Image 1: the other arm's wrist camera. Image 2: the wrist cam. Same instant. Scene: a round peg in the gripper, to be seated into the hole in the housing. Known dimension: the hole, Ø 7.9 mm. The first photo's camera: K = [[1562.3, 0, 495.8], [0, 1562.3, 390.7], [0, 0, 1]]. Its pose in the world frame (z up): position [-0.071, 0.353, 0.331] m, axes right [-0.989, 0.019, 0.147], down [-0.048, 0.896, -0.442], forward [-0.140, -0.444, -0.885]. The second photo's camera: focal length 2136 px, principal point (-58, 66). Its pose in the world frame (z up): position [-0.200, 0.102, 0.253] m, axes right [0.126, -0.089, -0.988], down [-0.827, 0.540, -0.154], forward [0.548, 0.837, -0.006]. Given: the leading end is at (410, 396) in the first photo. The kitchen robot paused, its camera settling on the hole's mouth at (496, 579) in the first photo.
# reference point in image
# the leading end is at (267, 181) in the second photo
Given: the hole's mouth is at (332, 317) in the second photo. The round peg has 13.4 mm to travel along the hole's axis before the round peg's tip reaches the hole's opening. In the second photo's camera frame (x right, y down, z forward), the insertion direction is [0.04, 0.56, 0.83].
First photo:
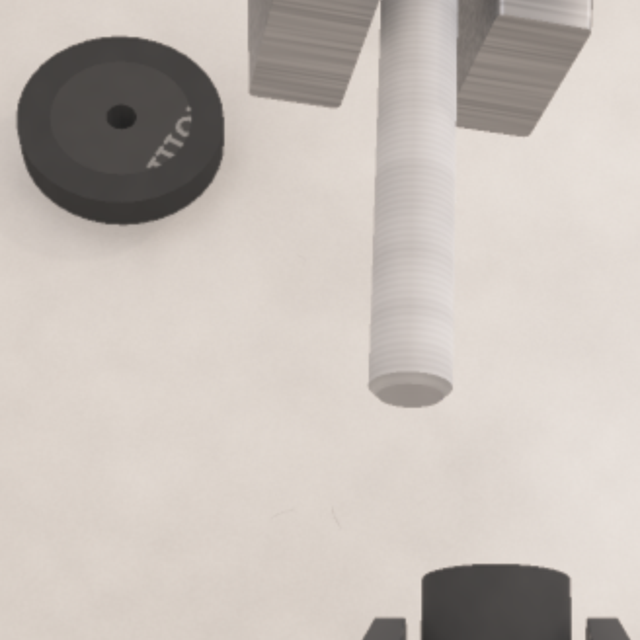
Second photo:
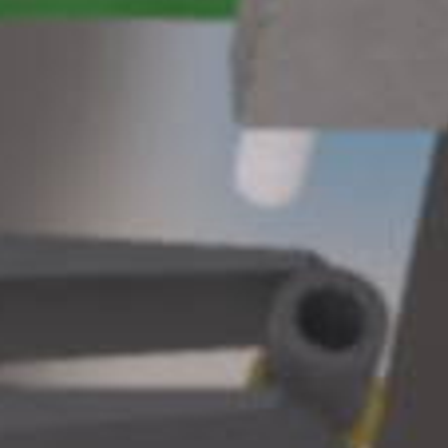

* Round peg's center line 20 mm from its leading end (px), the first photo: (415, 182)
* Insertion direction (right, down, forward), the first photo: [0.00, 0.95, -0.32]
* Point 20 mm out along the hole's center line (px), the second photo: (353, 226)
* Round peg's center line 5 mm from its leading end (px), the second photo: (273, 157)
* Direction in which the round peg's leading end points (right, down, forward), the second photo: [0.00, 0.55, 0.84]
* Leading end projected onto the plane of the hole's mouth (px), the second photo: (256, 242)
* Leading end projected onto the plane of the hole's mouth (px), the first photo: (407, 554)

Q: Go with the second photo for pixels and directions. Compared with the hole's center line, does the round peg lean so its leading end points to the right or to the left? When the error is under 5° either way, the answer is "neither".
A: neither

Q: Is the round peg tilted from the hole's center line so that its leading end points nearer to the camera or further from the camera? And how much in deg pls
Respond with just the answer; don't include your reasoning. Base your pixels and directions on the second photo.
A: 0°

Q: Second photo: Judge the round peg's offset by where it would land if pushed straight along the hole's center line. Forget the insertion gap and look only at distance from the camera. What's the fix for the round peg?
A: Move it toward the camera.

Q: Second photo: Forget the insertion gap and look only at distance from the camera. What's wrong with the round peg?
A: Too far from the camera.

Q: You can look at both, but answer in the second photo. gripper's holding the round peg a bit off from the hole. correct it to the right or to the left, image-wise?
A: to the right

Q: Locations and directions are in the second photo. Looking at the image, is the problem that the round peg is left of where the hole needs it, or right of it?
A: It's left of it.

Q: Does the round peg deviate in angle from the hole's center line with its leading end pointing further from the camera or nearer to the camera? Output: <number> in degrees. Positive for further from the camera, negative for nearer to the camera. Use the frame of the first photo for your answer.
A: -2

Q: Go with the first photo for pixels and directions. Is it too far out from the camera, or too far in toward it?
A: Too far in toward the camera, 9 mm.

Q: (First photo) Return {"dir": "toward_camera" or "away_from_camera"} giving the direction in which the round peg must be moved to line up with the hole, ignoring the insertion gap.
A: {"dir": "away_from_camera"}

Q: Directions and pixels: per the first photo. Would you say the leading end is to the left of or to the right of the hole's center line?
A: Left
